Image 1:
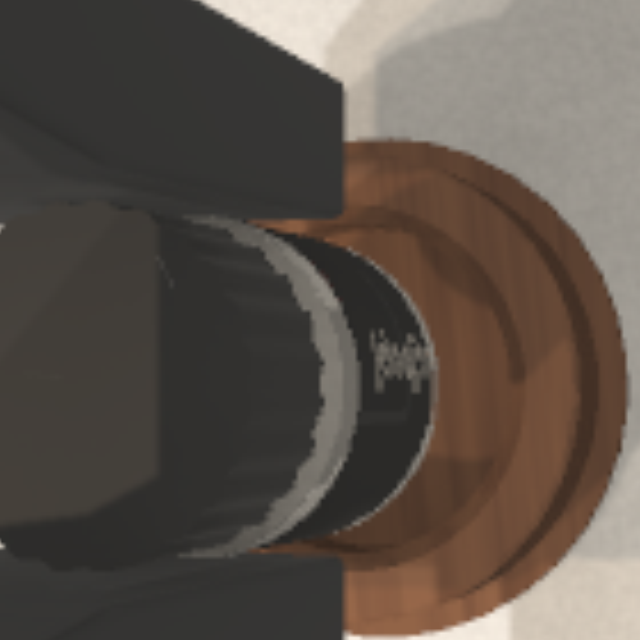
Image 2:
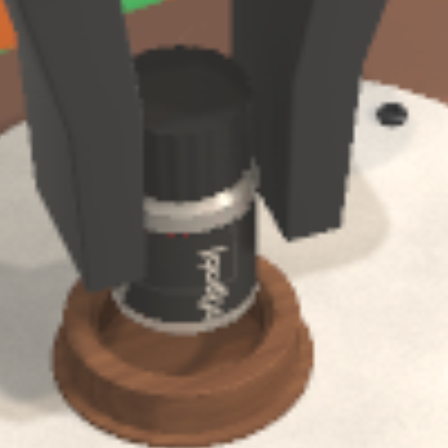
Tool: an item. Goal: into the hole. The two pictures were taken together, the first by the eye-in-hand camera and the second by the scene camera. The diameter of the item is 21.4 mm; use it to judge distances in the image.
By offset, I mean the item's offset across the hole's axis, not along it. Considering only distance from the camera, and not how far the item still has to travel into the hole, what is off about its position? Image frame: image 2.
It is too close to the camera
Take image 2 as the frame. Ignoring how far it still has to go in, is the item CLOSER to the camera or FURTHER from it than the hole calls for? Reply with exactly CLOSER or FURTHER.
CLOSER
